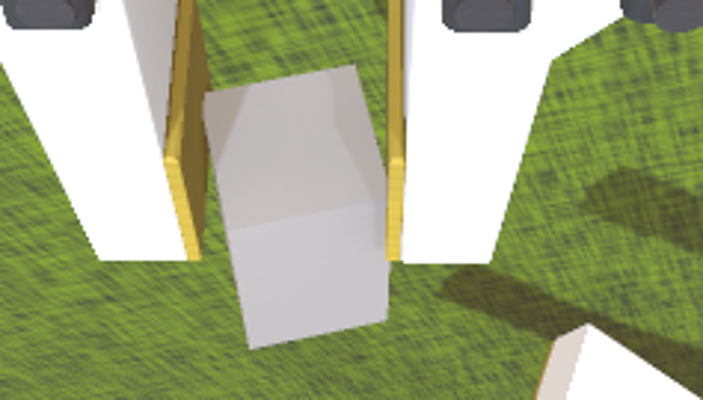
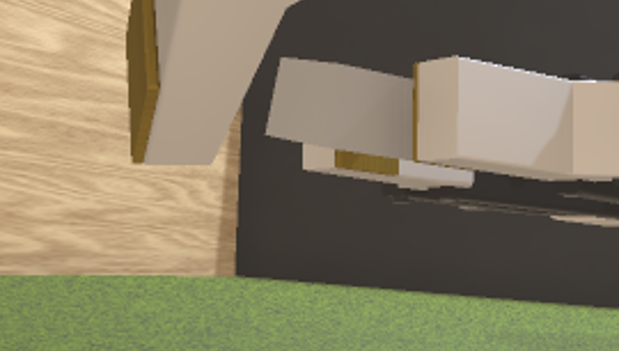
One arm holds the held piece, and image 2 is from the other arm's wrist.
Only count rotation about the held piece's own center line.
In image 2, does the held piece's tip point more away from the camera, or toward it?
Toward
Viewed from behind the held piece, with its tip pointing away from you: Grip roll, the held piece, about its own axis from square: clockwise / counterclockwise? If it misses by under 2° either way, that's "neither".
Counterclockwise
